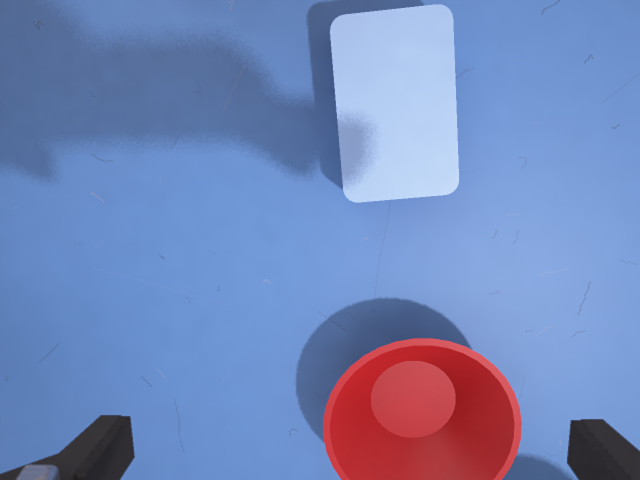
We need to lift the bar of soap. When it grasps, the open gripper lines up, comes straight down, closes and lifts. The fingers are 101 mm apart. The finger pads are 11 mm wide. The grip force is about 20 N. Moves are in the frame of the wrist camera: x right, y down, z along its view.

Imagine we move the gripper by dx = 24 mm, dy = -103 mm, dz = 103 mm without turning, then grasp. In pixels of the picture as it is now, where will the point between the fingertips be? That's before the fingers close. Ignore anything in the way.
(388, 111)

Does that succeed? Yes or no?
No

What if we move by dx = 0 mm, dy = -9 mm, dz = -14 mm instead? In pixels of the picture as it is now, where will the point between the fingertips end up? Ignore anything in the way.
(349, 423)
